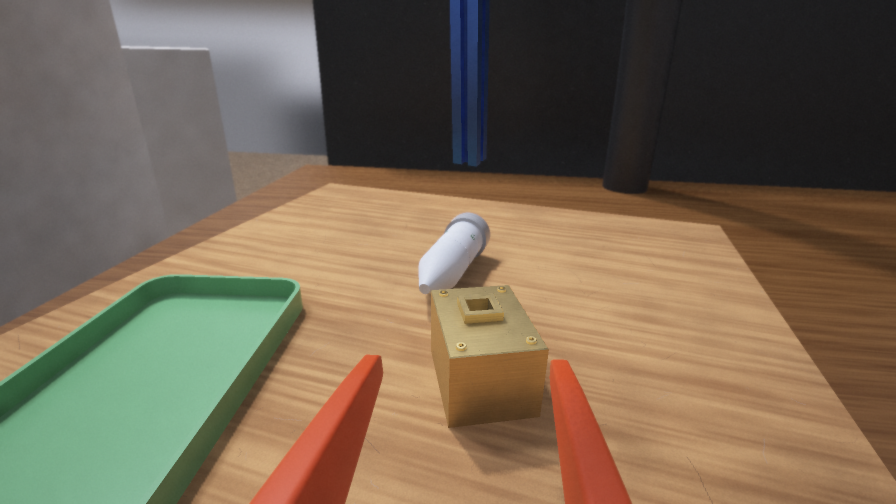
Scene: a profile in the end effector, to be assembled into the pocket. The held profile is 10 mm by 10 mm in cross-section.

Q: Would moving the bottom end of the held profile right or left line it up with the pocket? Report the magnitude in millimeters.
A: right, 6.8 mm
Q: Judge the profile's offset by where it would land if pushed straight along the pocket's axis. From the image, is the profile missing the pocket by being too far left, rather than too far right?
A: Yes
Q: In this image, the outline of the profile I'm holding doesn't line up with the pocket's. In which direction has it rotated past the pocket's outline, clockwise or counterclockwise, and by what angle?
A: Clockwise, 36°.
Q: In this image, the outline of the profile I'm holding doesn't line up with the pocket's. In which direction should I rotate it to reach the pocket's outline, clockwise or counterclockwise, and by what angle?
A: Counterclockwise, 36°.
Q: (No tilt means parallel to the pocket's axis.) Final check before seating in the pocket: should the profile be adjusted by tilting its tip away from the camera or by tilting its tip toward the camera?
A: It should be adjusted by tilting its tip 8° toward the camera.
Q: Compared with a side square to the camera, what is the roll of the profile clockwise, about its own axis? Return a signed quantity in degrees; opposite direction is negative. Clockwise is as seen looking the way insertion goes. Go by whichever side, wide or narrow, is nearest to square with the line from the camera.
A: +24
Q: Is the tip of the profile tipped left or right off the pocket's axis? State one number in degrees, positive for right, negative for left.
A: +2
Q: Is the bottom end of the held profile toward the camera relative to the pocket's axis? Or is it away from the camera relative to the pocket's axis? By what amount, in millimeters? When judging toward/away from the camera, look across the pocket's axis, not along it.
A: away, 2.5 mm
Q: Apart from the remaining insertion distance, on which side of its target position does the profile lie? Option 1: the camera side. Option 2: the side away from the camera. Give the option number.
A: 2
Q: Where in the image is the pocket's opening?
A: [480, 303]
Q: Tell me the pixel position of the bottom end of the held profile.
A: [469, 160]
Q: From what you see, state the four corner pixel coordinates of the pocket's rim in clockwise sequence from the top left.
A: [466, 298], [488, 296], [494, 308], [471, 310]
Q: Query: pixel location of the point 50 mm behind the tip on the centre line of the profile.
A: [470, 17]
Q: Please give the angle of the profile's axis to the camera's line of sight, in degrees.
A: 70°
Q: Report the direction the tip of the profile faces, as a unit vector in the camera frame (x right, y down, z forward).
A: [0.03, 0.85, 0.52]
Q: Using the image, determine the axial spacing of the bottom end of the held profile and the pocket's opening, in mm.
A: 63.0 mm
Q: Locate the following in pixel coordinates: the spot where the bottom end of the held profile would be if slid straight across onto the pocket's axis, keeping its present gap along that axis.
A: [487, 162]
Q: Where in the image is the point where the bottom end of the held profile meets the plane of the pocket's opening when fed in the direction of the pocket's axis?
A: [464, 299]
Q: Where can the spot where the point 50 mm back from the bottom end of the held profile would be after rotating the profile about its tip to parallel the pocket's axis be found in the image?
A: [475, 17]
